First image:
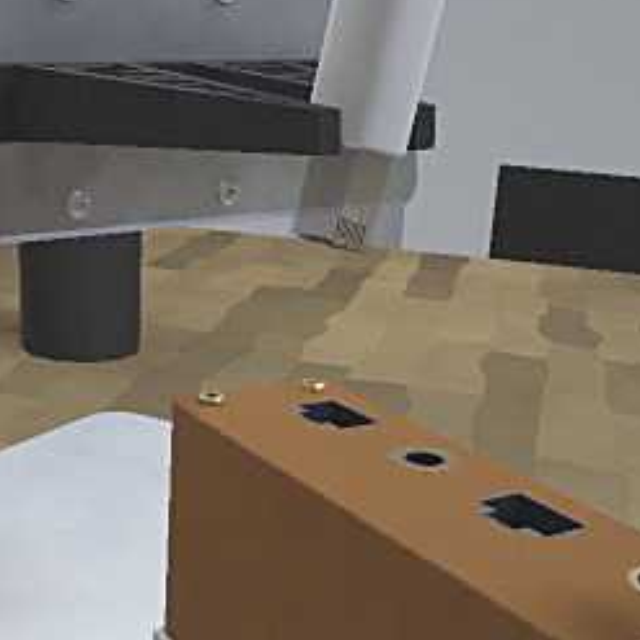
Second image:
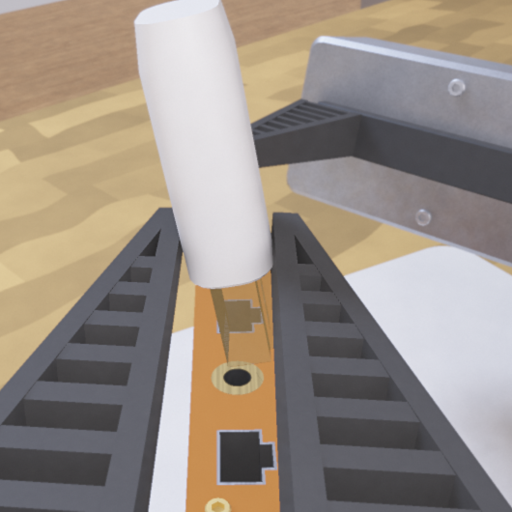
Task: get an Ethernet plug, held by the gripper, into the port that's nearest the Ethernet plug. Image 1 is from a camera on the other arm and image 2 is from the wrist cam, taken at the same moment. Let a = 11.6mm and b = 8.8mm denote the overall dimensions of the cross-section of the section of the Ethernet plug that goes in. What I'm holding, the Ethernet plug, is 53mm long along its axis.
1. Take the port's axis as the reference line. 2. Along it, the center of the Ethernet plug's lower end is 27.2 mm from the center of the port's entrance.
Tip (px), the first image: (329, 242)
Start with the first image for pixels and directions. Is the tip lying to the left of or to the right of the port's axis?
Left
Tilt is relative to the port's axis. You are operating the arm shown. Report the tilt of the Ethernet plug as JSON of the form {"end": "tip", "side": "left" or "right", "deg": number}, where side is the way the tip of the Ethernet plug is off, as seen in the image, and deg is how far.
{"end": "tip", "side": "left", "deg": 9.2}
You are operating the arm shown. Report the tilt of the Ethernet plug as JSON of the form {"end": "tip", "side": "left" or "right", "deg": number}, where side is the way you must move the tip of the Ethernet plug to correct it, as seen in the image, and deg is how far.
{"end": "tip", "side": "right", "deg": 9.2}
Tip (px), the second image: (249, 343)
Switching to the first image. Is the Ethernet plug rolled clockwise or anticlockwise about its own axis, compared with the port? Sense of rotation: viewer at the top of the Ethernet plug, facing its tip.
Clockwise
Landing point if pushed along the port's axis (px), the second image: (251, 468)
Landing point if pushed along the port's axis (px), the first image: (316, 410)
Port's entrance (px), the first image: (337, 414)
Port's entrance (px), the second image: (240, 456)
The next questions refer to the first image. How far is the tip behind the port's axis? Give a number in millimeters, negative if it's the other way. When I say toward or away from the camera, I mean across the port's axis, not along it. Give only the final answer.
+1
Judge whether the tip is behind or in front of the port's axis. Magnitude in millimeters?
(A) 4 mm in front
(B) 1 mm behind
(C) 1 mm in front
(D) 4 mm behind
B
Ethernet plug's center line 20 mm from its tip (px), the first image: (361, 112)
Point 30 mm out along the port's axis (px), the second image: (237, 318)
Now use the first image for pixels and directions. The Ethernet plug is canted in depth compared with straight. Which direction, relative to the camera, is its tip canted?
Toward the camera
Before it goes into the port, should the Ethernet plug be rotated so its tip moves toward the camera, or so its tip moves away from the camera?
It should be rotated so its tip moves away from the camera.
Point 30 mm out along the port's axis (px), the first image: (352, 227)
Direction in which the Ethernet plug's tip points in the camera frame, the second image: [0.21, 0.88, 0.43]
